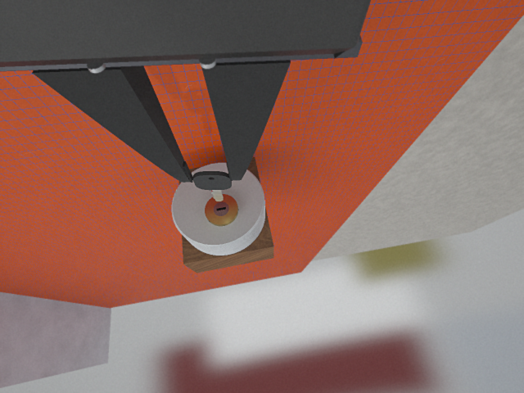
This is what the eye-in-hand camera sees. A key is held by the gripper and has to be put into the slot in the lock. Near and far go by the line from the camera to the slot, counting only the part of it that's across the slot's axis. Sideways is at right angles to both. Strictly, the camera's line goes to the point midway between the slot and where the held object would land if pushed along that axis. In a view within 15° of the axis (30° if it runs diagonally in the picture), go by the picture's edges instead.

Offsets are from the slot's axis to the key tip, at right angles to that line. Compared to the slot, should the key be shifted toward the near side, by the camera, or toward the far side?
Toward the far side, 2 mm.
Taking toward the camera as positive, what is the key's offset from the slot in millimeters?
2 mm
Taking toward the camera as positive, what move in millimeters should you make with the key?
-2 mm
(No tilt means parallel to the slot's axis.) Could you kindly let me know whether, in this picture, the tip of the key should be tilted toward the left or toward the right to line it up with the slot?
The tip should be tilted toward the right.
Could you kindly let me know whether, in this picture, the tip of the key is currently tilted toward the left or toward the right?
The tip is tilted toward the left.
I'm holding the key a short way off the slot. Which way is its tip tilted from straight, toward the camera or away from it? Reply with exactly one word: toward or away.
away
